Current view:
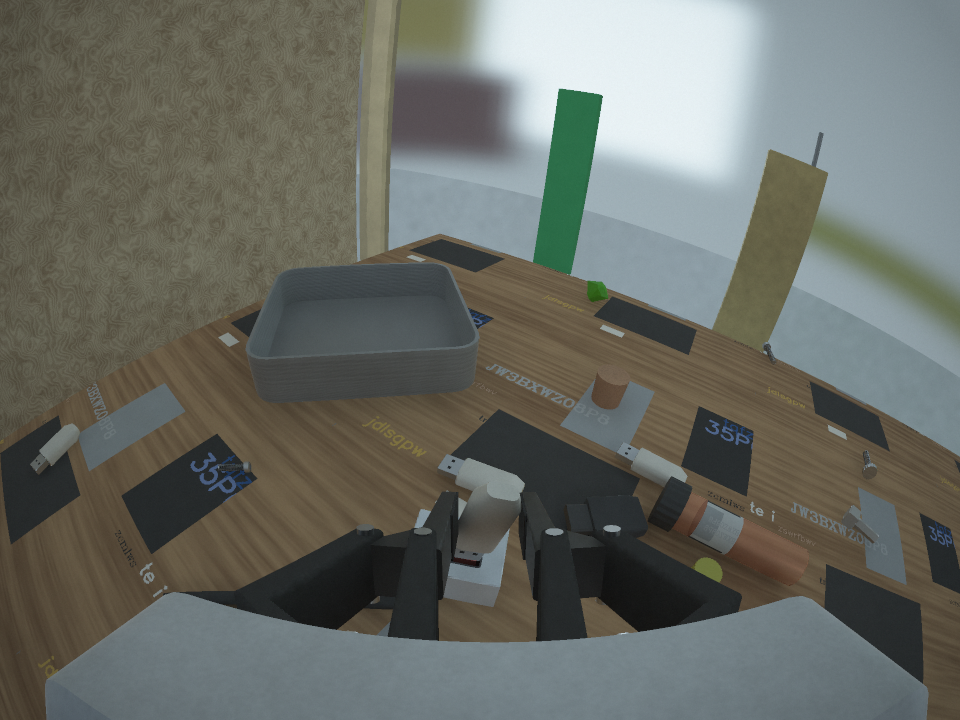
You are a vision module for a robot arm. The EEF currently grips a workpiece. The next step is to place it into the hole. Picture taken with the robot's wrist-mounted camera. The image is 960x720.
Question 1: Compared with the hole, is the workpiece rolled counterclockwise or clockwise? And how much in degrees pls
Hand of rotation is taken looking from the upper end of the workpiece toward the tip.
Counterclockwise, 9°
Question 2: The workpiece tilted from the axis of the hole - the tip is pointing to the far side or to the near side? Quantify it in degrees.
Far side, 1°
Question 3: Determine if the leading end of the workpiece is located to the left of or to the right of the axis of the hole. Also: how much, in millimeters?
0 mm
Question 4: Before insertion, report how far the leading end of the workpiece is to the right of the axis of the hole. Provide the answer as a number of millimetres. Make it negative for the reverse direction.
0
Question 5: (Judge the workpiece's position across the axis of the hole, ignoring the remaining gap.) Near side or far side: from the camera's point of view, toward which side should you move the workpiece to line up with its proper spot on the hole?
Far side
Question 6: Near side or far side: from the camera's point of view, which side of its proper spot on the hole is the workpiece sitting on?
Near side
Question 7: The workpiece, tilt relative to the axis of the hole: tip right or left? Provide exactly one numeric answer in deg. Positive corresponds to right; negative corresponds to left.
-11
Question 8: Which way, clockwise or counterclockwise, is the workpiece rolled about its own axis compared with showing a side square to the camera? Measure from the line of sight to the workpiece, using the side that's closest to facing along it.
Counterclockwise
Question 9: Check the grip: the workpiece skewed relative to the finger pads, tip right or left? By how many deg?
Left, 17°
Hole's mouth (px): [464, 558]
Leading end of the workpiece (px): [465, 554]
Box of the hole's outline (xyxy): [448, 550, 481, 566]
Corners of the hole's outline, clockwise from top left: [451, 550], [481, 556], [478, 566], [448, 560]
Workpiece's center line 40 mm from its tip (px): [496, 502]
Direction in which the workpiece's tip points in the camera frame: [-0.28, 0.77, 0.57]
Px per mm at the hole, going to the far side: 2.0
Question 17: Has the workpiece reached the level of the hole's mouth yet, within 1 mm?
No
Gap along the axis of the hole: 7 mm
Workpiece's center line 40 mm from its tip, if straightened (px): [473, 496]
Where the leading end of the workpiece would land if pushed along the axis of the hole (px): [463, 562]
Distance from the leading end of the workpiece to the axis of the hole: 2 mm
